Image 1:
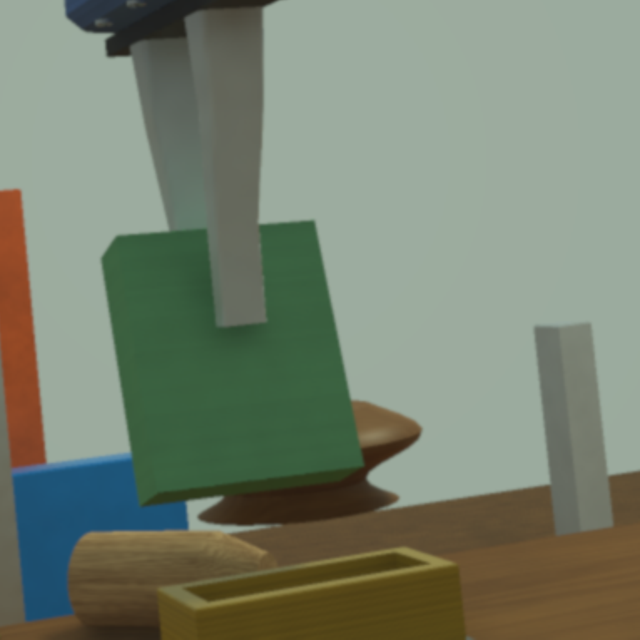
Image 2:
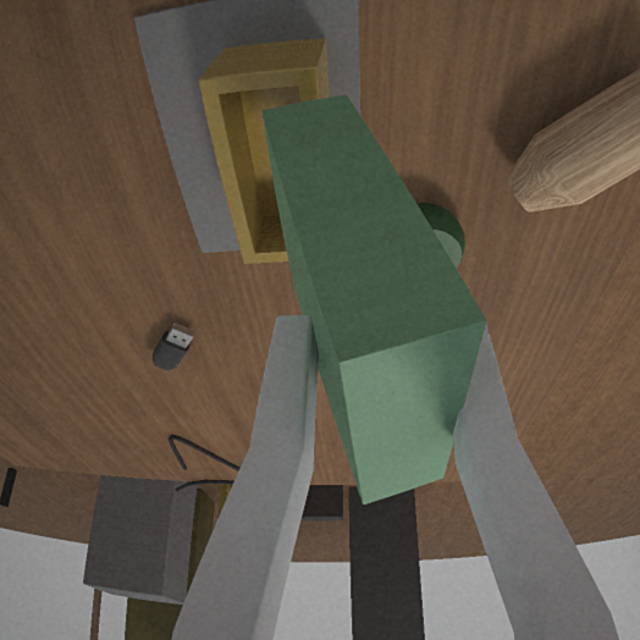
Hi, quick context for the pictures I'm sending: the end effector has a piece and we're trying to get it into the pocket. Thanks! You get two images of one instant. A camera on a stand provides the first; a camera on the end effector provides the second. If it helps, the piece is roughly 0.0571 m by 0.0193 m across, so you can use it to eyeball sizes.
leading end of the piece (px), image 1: [252, 486]
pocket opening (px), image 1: [306, 575]
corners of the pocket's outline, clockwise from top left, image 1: [181, 588], [395, 551], [432, 563], [208, 602]
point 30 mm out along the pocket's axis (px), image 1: [294, 458]
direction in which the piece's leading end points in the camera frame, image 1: [0.17, 0.93, -0.33]
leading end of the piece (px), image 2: [314, 200]
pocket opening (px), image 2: [272, 179]
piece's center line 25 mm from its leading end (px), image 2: [338, 264]
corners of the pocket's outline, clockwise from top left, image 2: [218, 94], [299, 85], [318, 250], [254, 253]
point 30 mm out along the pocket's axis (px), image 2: [255, 243]
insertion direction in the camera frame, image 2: [-0.07, -0.81, 0.58]
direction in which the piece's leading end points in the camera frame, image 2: [-0.36, -0.78, 0.52]
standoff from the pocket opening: 2.21 cm
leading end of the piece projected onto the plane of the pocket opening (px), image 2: [321, 157]
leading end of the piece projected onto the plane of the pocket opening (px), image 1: [260, 571]
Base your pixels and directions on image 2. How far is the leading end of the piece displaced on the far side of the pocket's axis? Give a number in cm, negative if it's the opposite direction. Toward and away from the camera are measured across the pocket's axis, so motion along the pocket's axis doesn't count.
-1.13
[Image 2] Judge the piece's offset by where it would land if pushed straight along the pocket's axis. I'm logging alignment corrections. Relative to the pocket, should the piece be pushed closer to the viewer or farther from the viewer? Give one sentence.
It should be pushed farther from the viewer.
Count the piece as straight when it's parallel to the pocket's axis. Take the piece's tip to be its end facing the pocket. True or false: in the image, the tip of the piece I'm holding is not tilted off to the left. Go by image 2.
False
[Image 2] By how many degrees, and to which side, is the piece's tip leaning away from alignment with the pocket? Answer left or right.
17 degrees, left
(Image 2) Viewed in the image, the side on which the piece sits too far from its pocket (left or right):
Right
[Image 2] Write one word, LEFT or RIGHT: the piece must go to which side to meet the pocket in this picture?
LEFT
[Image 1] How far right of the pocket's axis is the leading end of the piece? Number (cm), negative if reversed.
-1.17
